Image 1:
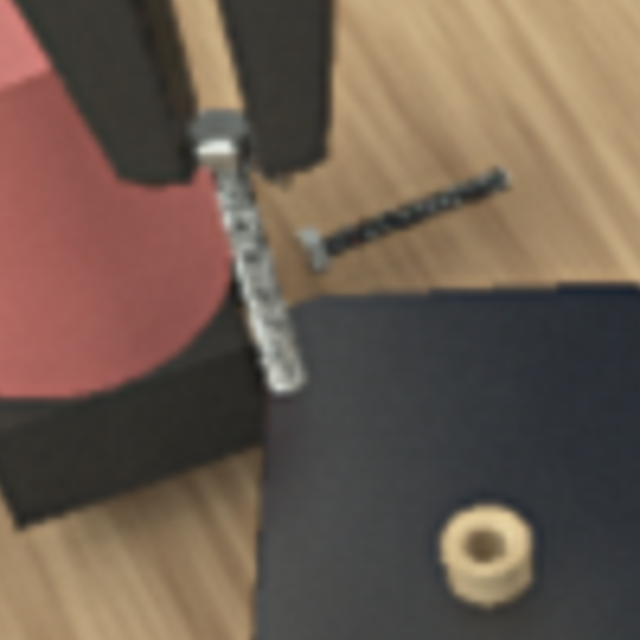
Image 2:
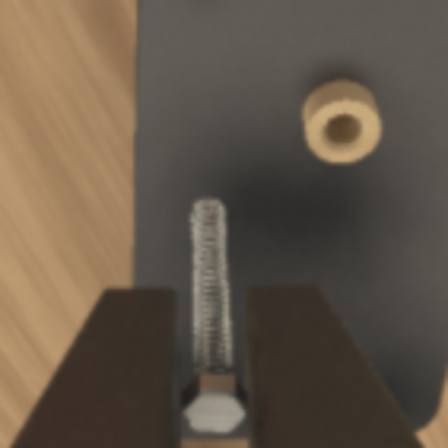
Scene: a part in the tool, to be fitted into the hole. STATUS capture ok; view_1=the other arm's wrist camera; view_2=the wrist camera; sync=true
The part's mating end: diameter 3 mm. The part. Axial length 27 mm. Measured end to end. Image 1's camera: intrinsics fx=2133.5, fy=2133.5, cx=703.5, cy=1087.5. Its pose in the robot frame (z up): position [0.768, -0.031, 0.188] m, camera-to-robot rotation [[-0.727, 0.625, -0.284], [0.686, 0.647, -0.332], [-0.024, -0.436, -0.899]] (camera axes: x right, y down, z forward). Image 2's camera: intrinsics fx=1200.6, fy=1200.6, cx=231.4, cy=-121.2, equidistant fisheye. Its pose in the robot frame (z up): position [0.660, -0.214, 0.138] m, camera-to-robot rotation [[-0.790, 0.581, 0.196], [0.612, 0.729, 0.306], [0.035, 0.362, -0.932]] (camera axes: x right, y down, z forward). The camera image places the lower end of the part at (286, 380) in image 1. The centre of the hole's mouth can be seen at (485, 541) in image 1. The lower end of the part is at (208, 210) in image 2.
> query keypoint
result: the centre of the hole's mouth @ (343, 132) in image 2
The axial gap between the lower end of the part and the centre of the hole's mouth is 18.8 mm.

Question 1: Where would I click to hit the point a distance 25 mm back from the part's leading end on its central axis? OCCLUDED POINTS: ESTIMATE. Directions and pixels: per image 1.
(222, 144)
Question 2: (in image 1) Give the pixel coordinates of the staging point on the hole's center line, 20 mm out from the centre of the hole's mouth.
(459, 388)
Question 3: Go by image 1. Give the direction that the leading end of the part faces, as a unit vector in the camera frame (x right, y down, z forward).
[0.02, 0.44, 0.90]
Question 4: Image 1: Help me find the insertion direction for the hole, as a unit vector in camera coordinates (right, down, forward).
[0.02, 0.44, 0.90]
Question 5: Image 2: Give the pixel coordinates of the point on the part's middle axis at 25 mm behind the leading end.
(214, 399)
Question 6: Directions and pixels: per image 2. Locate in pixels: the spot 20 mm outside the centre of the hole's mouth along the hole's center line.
(367, 244)
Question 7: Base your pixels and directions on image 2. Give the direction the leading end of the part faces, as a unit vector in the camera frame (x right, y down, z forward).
[-0.04, -0.36, 0.93]
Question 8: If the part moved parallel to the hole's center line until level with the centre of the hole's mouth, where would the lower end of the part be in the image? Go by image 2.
(205, 105)
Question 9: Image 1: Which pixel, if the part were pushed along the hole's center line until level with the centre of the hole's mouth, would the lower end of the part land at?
(325, 524)
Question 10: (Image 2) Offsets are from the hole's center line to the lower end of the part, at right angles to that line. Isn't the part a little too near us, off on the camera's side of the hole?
Yes
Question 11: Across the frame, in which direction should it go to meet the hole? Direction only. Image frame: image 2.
right
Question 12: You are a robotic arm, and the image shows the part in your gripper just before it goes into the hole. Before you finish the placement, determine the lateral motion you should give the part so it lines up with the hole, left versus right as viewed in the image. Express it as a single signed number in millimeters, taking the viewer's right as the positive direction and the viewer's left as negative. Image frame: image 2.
+14.6 mm
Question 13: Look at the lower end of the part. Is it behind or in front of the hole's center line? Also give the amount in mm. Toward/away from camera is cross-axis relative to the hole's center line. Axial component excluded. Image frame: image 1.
Behind, 5.9 mm
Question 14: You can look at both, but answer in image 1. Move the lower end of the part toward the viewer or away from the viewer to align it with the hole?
Toward
